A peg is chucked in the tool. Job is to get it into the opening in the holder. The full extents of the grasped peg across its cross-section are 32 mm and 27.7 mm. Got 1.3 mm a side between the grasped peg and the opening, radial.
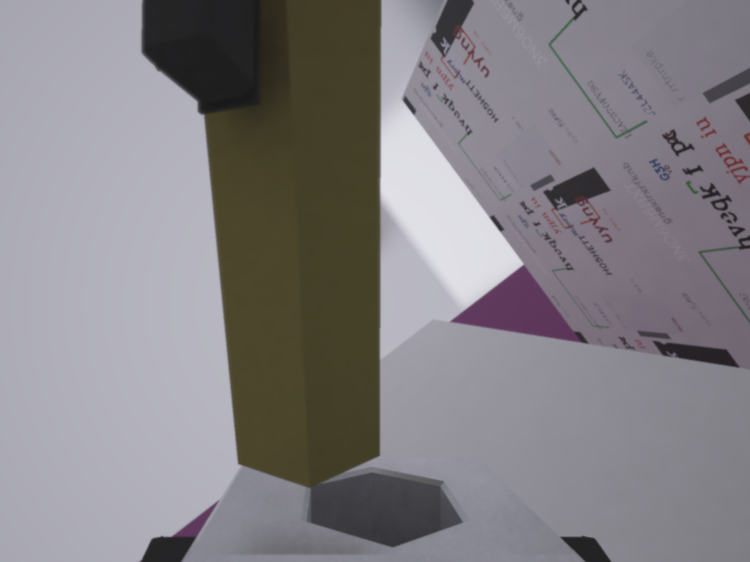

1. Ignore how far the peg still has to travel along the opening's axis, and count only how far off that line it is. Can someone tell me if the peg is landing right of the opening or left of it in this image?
It's landing left of it.
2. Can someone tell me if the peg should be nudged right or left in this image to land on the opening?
It should be nudged right.
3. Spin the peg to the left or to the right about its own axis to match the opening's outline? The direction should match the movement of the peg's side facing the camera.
Left
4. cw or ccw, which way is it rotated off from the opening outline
ccw
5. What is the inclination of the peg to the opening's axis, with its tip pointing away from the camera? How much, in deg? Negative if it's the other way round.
+17
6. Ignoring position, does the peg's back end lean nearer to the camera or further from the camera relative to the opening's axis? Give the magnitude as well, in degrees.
Nearer, 17 degrees
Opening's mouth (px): [379, 498]
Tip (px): [309, 436]
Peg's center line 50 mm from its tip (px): [298, 195]
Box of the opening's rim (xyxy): [306, 469, 460, 540]
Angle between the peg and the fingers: 17 degrees
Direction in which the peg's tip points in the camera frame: [0.03, 0.97, 0.25]
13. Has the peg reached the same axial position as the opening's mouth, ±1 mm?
No
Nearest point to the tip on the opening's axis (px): [379, 436]
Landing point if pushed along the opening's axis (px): [309, 498]
